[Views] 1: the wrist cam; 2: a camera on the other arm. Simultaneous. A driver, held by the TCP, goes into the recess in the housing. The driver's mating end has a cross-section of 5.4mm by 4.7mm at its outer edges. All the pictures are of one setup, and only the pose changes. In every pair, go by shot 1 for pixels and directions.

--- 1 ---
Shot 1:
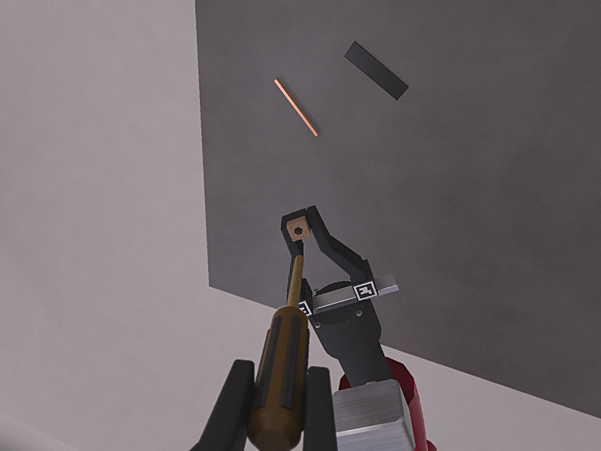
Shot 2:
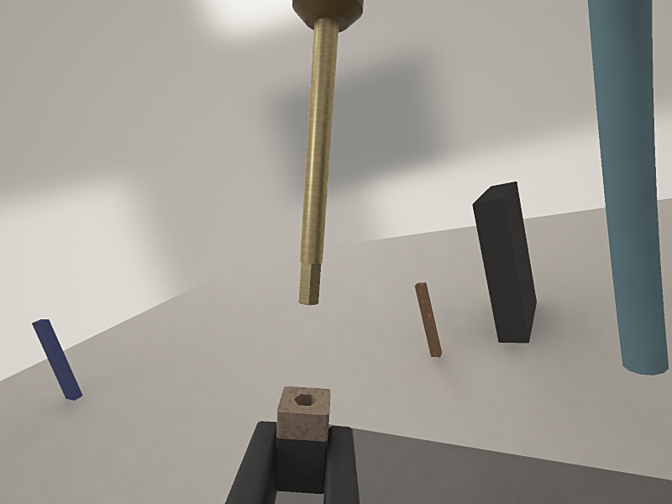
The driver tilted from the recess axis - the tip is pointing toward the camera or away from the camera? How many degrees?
4.2 deg away
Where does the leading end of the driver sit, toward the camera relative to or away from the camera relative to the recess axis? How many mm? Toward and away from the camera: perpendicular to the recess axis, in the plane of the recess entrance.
5 mm away

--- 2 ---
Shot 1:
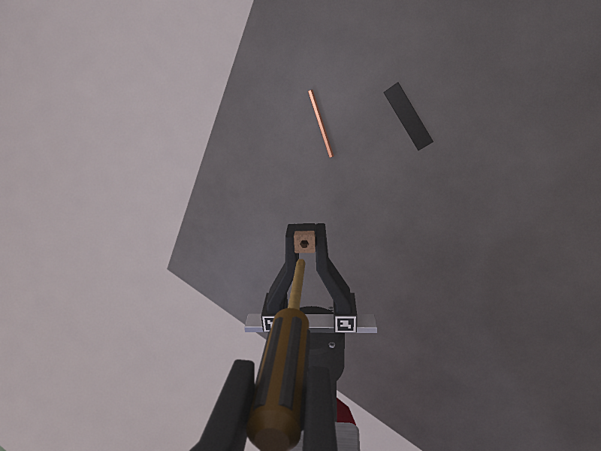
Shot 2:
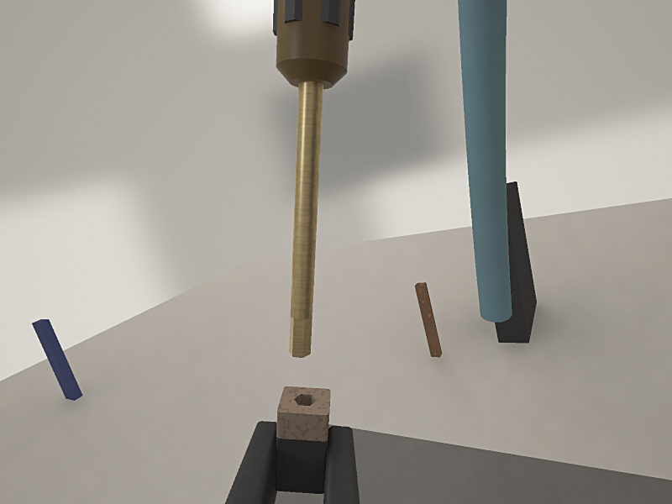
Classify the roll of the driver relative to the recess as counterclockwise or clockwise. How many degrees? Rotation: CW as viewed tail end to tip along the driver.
5.4 deg clockwise
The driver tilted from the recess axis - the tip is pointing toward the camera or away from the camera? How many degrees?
1.6 deg away
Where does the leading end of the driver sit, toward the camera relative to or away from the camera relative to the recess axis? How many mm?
6 mm away

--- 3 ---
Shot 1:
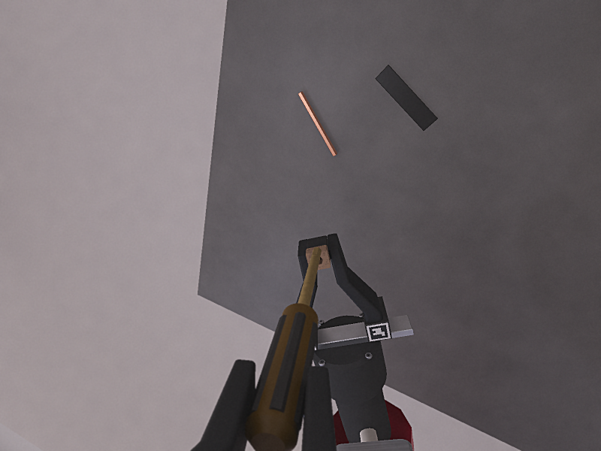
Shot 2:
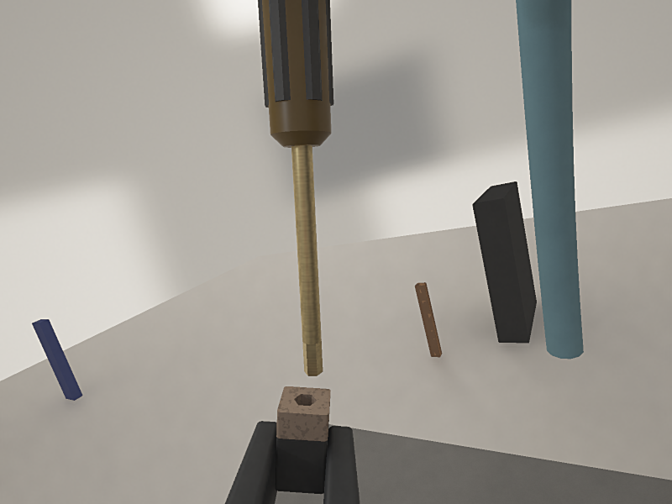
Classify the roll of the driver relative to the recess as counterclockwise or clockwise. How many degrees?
2.8 deg clockwise
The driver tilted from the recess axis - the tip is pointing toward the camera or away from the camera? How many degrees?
1.5 deg toward
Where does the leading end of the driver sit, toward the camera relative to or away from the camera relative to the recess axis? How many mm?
8 mm toward

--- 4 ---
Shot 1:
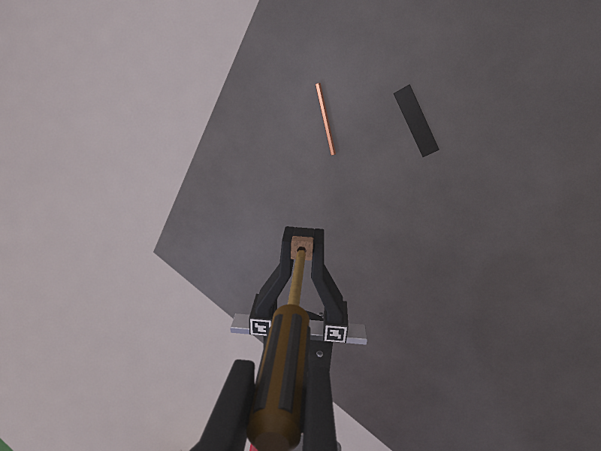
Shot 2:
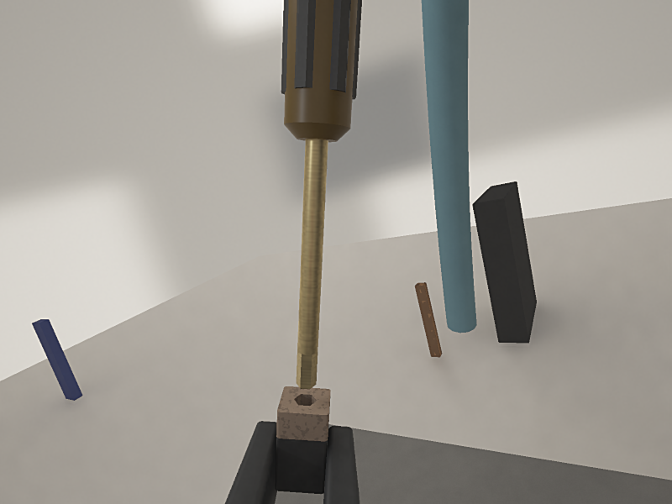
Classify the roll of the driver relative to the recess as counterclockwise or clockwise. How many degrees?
0.0 deg
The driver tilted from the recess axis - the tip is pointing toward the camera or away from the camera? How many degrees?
0.0 deg
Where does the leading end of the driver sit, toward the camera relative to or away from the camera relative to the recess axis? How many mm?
0 mm

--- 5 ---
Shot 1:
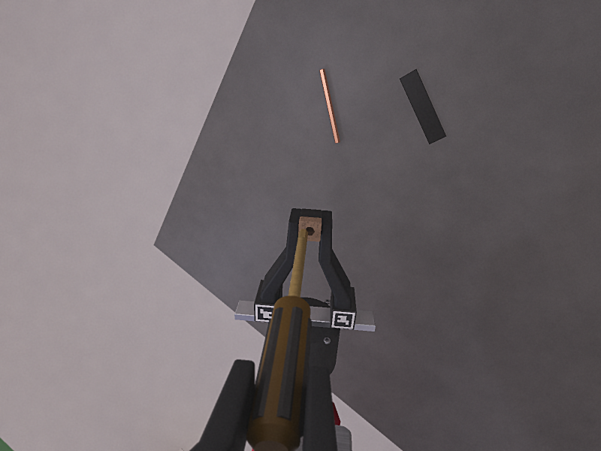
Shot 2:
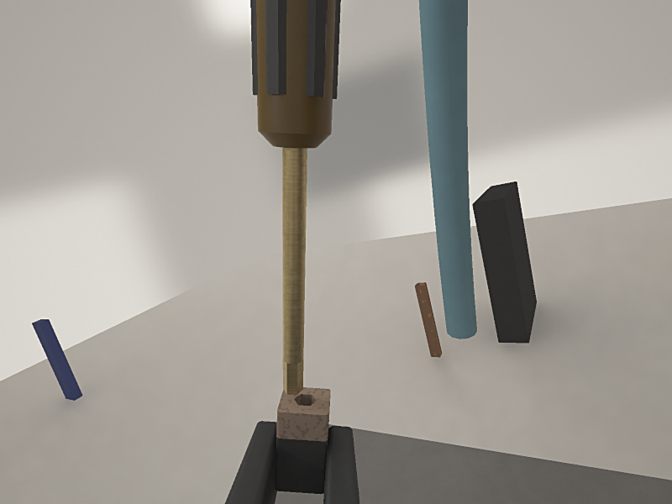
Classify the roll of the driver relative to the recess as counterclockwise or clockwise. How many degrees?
1.4 deg counterclockwise
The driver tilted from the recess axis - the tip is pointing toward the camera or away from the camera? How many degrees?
7.8 deg toward
